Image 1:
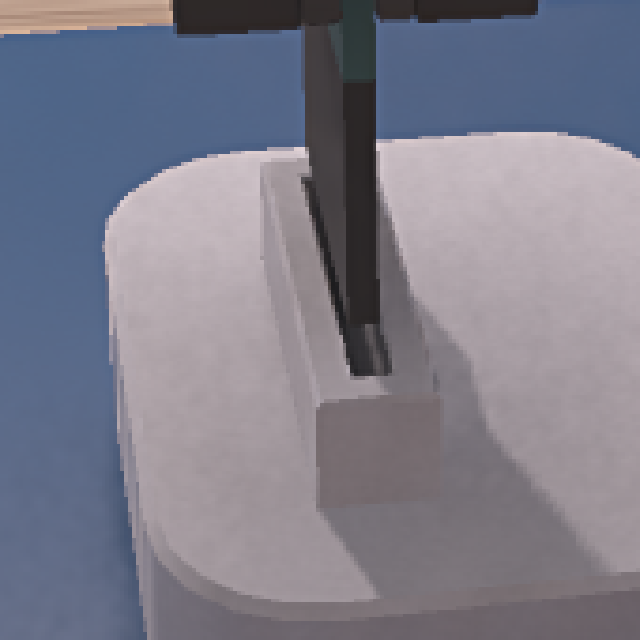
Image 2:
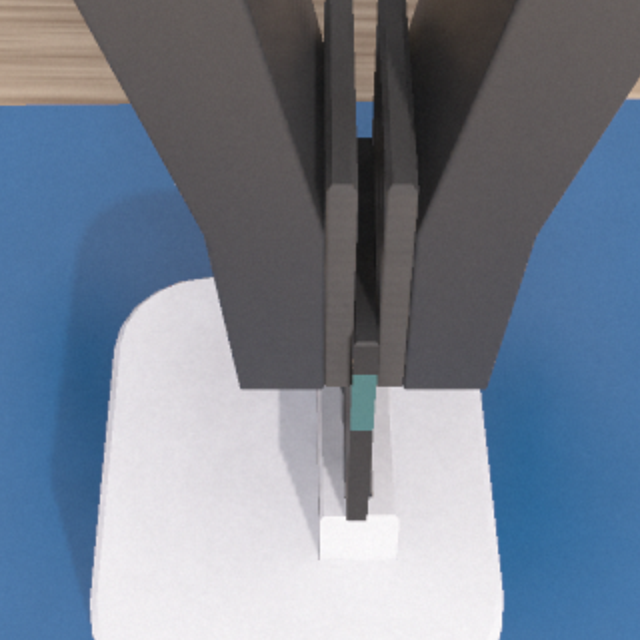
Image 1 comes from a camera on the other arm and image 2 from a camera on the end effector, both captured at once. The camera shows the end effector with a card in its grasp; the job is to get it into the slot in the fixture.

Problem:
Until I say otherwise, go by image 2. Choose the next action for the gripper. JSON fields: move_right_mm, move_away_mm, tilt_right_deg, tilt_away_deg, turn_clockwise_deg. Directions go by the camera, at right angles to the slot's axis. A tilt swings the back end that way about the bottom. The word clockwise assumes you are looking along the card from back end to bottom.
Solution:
{"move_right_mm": -0.1, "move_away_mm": 3.5, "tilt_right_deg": 0, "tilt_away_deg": 3, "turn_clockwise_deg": -1}
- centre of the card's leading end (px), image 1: (341, 233)
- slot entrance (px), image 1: (346, 270)
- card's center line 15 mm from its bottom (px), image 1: (336, 37)
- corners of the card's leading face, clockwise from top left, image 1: (305, 150), (334, 148), (379, 325), (347, 327)
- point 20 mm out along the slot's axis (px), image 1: (343, 10)
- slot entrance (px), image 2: (354, 399)
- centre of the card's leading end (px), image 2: (354, 421)
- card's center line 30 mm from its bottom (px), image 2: (363, 247)
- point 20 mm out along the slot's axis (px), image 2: (359, 282)
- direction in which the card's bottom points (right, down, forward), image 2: [0.00, 0.61, 0.80]
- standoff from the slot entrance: 0.7 mm
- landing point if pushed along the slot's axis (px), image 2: (354, 425)
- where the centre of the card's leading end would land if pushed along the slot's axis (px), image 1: (341, 242)
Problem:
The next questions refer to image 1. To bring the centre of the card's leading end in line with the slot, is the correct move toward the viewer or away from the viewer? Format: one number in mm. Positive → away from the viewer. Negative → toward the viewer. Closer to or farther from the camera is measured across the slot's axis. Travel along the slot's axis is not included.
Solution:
-3.5
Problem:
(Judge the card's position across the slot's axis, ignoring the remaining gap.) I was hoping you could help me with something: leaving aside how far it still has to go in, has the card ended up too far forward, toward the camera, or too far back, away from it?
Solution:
back
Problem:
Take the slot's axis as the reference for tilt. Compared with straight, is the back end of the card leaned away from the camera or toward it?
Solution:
Away from the camera
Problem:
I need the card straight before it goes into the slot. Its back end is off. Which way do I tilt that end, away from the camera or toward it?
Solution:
Toward the camera.
